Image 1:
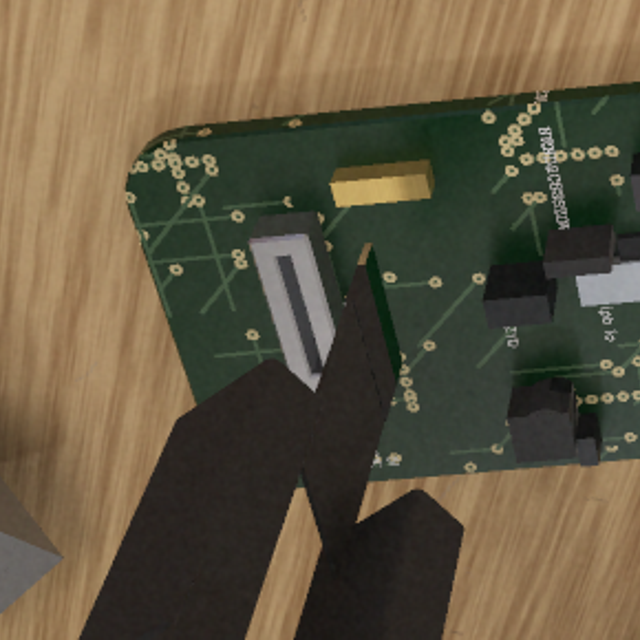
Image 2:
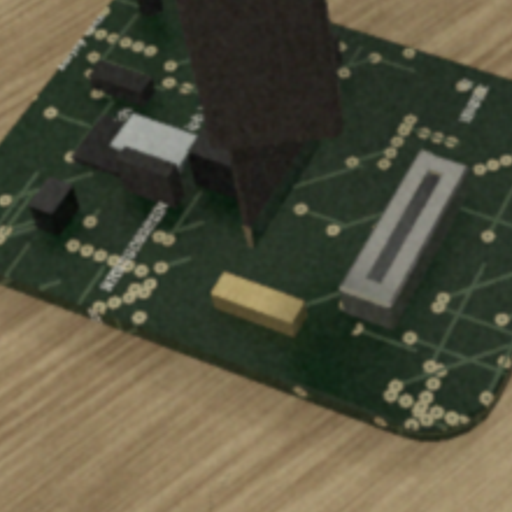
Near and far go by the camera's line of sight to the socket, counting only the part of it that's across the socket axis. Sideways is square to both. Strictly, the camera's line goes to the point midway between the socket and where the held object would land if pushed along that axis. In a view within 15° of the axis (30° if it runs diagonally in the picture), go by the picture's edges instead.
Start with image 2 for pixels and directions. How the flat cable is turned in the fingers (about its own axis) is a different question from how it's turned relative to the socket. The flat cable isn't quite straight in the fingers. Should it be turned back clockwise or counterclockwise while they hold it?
It should be turned back counterclockwise, 30.8 degrees.
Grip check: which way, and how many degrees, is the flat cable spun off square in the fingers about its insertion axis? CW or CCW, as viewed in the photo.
CW 30.8°
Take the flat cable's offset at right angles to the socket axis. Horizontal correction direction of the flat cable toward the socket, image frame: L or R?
R
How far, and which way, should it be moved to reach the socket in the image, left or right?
13 mm right
